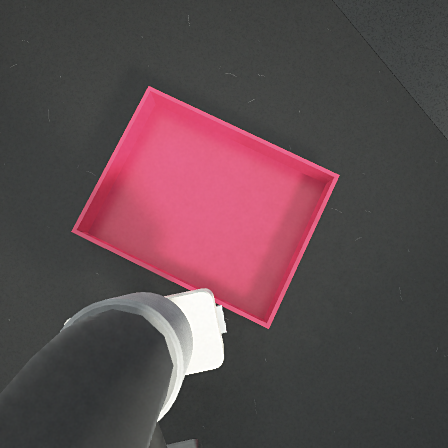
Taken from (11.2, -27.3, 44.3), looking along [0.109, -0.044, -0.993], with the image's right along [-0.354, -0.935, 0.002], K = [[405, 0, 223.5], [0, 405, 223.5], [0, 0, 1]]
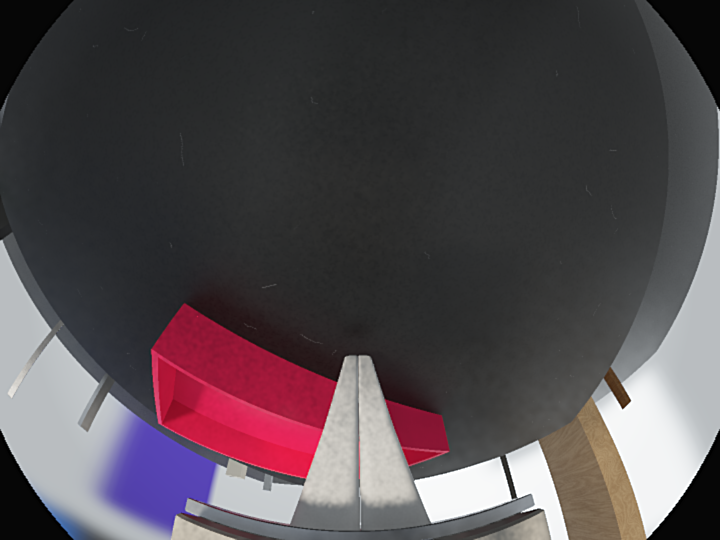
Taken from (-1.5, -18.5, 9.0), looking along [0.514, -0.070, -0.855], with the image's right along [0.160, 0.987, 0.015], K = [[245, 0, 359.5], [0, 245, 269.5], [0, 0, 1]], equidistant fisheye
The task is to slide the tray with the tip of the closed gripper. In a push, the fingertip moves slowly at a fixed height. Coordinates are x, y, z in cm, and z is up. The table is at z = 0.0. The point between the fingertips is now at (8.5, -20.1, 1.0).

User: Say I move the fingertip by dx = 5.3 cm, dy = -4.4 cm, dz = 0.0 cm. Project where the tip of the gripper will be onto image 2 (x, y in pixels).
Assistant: (308, 407)

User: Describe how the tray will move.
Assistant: It slides along with almost no turn.

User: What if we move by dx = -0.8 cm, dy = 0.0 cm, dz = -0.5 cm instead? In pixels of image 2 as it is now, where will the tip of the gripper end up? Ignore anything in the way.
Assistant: (355, 340)

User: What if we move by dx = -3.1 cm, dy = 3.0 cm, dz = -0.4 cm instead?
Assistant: (412, 298)

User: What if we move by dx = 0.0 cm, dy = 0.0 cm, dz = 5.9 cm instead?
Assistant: (359, 472)
